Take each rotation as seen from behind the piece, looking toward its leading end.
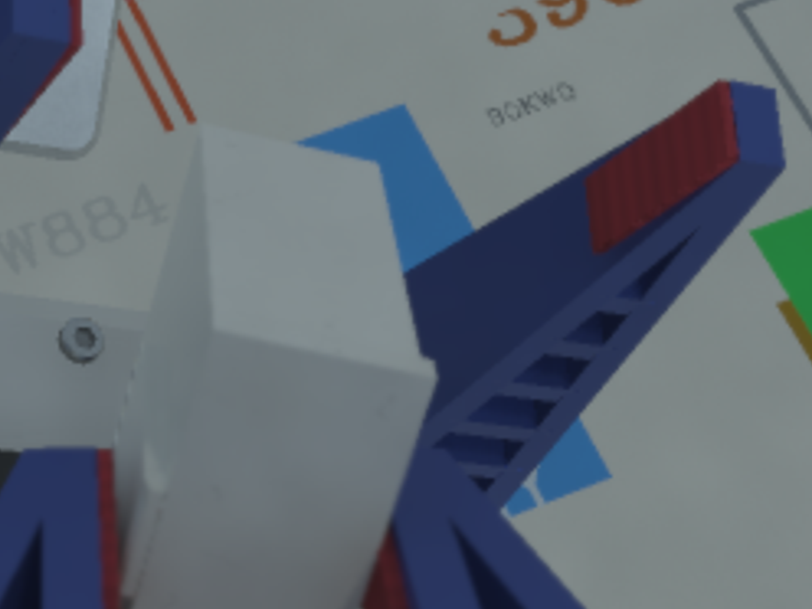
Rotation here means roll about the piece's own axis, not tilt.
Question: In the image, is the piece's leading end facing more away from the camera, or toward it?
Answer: Away
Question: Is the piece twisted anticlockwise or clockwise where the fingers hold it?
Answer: Clockwise
